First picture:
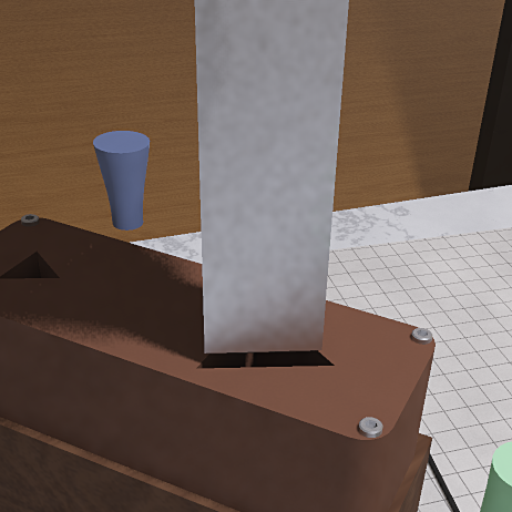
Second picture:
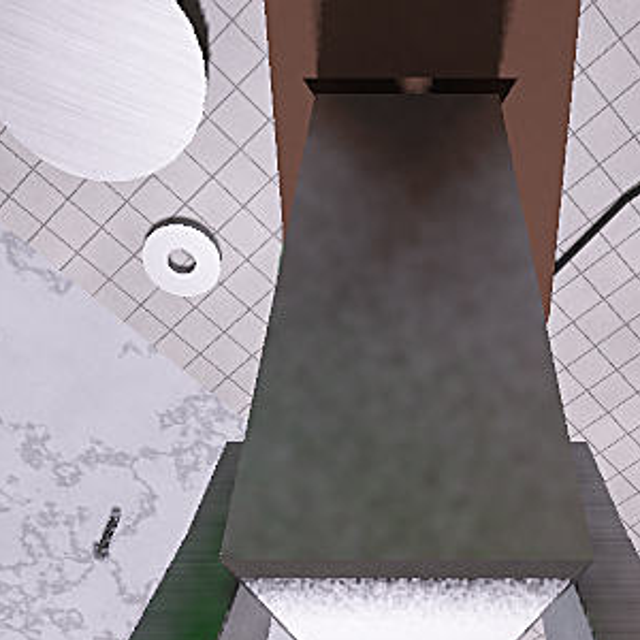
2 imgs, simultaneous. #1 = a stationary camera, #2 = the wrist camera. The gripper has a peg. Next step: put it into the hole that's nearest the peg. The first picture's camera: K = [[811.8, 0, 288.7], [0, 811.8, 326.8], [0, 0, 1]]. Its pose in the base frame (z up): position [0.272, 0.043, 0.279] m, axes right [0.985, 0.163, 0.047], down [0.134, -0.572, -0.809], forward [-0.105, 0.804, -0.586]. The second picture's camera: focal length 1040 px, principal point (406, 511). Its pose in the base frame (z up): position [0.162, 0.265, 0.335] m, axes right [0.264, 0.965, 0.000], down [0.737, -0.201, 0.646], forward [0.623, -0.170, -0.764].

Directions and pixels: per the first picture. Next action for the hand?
It's lined up and straight, so slide it straight in.

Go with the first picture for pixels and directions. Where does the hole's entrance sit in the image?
(263, 342)

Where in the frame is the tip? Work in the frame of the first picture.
(261, 334)

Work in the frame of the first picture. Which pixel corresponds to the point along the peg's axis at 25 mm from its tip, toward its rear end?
(262, 266)

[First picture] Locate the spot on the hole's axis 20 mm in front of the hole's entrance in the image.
(265, 289)

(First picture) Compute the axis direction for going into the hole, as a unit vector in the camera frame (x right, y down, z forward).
[-0.05, 0.81, 0.59]

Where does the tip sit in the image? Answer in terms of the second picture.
(407, 143)

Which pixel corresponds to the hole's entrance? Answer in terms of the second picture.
(410, 139)

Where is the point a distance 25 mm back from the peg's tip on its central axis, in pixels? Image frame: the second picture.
(407, 194)

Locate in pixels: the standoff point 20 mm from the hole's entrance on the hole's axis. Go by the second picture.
(410, 179)

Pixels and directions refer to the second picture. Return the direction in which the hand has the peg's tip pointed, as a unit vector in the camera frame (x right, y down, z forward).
[0.00, -0.64, 0.77]

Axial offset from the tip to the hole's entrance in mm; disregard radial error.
3.4 mm

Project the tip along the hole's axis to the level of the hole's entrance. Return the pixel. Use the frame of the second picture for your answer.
(407, 137)

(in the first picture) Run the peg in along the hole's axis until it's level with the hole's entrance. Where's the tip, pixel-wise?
(261, 343)
